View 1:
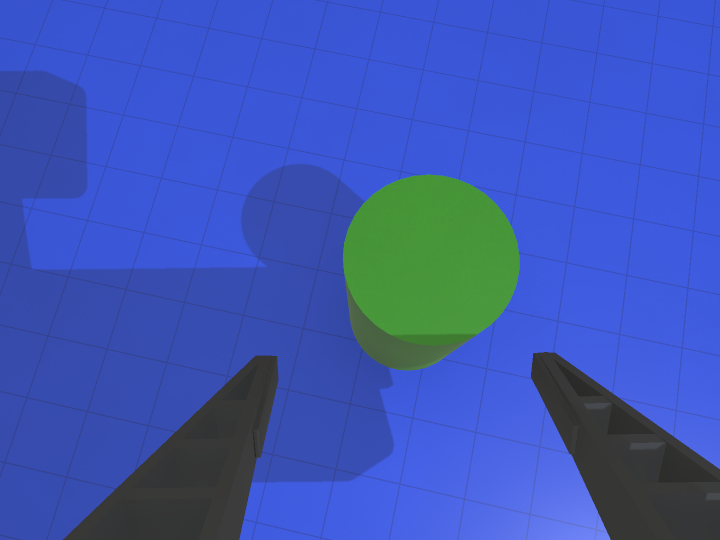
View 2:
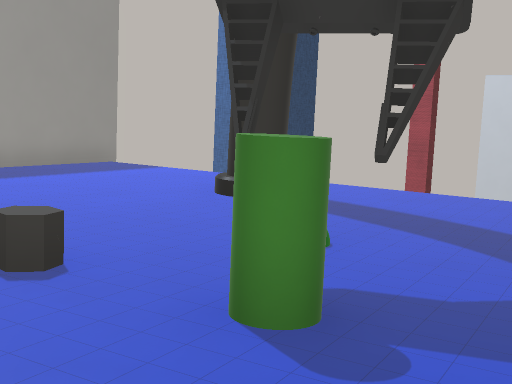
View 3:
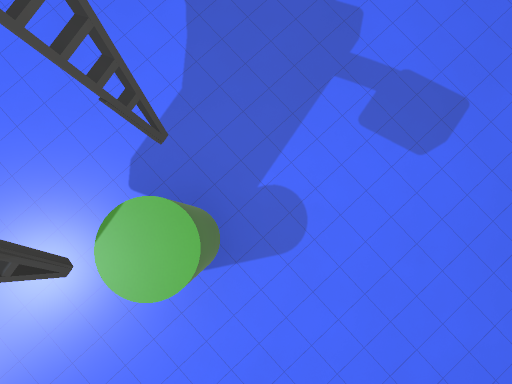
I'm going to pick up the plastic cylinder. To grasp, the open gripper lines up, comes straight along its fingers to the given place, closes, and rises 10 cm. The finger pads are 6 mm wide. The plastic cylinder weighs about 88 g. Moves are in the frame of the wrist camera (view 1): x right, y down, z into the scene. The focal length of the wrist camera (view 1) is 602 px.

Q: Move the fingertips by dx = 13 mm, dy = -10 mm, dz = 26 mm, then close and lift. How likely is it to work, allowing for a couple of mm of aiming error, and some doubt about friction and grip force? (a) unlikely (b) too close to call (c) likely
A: c
